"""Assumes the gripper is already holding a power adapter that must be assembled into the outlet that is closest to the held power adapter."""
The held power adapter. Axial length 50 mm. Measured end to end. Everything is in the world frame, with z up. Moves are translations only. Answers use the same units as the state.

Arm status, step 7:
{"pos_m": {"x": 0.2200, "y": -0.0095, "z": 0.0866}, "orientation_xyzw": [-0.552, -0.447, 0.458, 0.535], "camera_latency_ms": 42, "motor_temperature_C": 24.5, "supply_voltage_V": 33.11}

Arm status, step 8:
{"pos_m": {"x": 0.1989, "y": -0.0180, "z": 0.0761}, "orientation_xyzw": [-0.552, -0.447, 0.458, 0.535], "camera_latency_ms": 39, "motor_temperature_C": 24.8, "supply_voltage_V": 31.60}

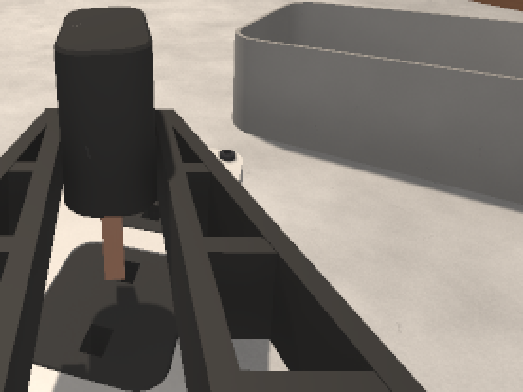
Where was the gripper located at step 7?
{"x": 0.2200, "y": -0.0095, "z": 0.0866}
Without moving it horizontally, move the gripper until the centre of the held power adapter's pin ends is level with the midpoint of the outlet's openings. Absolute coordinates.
{"x": 0.1989, "y": -0.0180, "z": 0.0597}
